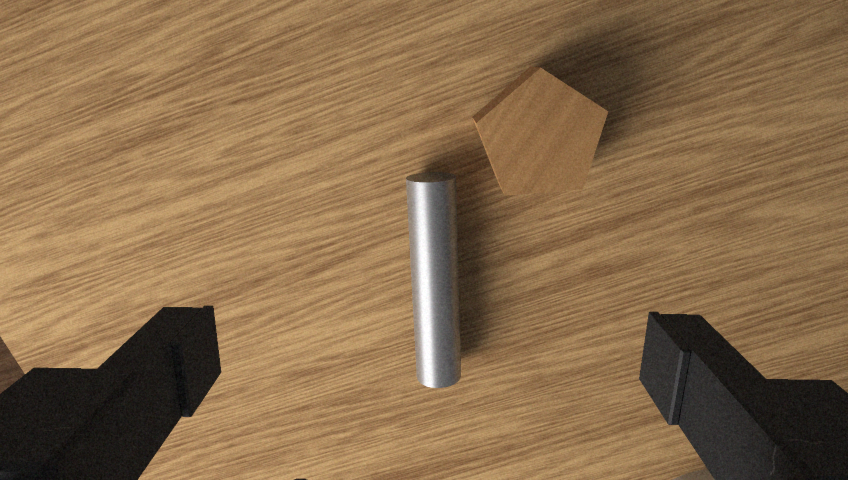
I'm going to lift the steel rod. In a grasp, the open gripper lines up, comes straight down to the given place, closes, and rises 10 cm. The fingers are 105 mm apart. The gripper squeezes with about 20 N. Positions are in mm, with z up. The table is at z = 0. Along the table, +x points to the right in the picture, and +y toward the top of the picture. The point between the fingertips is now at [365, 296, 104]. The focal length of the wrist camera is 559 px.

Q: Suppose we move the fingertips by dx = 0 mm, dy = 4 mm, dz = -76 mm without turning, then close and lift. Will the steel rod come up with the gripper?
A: No

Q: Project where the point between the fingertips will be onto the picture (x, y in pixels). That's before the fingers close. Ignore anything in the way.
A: [432, 234]

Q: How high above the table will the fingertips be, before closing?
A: 28 mm

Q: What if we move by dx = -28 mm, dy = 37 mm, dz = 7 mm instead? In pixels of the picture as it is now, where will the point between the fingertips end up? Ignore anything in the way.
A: [298, 202]

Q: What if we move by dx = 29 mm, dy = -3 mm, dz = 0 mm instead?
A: [547, 355]

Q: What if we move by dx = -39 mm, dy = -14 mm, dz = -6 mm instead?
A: [281, 379]

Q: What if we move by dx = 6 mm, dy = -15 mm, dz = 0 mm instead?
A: [453, 393]

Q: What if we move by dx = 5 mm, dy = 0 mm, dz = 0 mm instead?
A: [450, 342]

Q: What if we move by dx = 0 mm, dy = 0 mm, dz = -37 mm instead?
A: [430, 283]

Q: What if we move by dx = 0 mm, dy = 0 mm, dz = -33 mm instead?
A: [430, 289]
